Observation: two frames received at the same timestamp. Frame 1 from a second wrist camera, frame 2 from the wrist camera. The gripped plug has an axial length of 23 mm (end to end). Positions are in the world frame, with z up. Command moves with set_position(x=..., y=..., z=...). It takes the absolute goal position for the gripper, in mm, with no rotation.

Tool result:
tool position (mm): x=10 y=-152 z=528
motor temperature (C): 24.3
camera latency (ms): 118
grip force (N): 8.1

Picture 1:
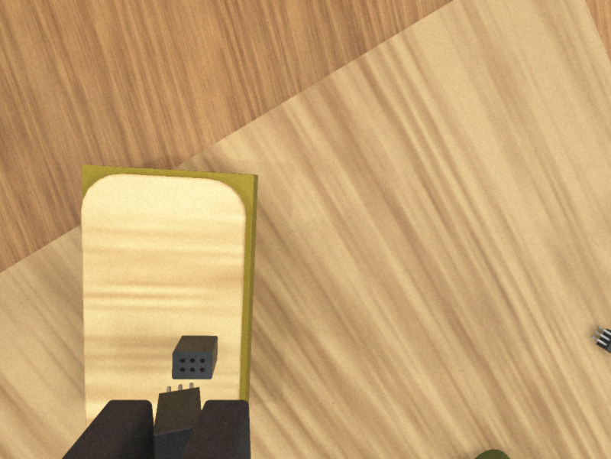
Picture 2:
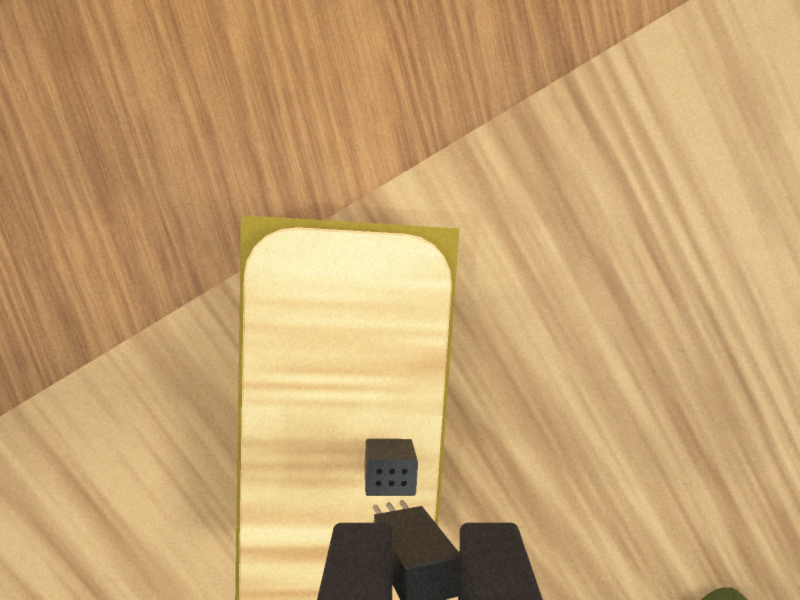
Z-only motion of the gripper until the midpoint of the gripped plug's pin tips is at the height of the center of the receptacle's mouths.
set_position(x=10, y=-152, z=520)

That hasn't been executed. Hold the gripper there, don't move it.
set_position(x=10, y=-152, z=528)
